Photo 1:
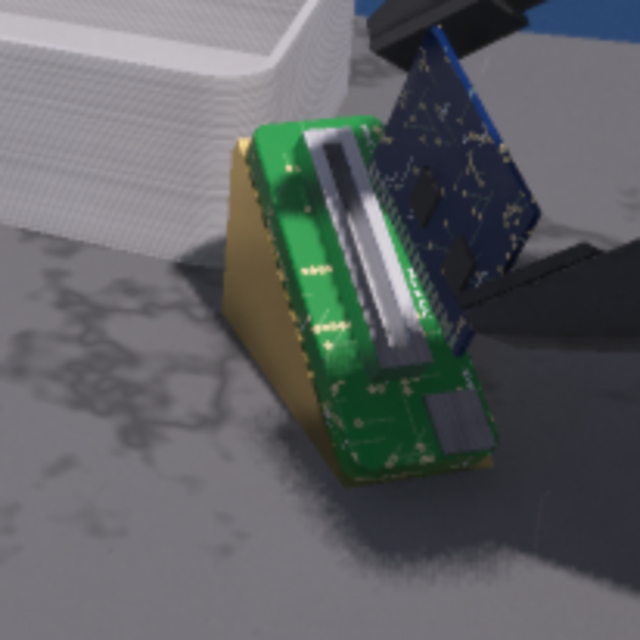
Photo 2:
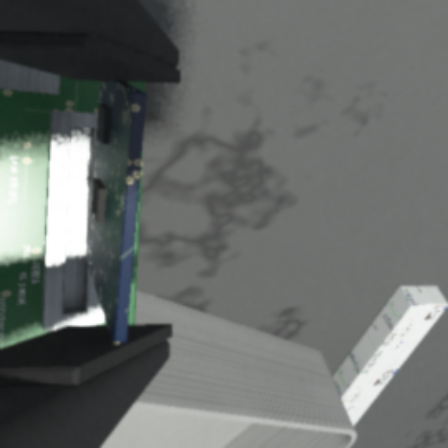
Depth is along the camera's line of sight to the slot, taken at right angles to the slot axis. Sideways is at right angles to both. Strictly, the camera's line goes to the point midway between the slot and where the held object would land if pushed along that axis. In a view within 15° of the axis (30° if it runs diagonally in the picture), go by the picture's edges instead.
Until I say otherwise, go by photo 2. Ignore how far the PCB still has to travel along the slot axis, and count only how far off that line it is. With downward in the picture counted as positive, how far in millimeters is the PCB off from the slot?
-11.5 mm
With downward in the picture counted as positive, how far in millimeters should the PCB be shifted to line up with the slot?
+11.5 mm
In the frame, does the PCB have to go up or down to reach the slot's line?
It has to go down in the frame.
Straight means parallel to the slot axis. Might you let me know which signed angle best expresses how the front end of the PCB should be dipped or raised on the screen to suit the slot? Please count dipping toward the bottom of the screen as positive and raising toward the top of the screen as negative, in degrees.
+10°
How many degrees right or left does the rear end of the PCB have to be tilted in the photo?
2° right.
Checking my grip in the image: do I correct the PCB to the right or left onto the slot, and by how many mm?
Left, 1.7 mm
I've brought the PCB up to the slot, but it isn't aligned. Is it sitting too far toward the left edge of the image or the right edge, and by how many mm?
The right edge, 1.7 mm
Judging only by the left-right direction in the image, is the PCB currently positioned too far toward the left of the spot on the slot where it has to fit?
No
